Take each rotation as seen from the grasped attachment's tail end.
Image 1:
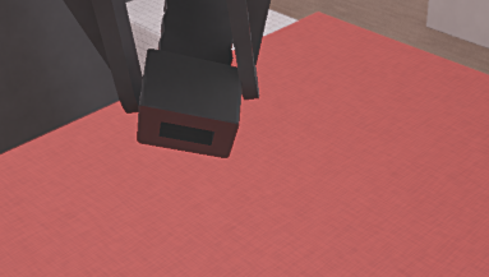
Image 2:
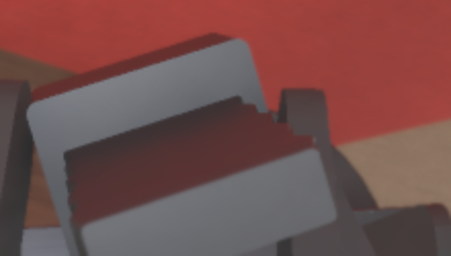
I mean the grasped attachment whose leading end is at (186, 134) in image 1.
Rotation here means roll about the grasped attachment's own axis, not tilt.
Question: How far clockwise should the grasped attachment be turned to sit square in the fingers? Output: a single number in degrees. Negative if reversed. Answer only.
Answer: 19
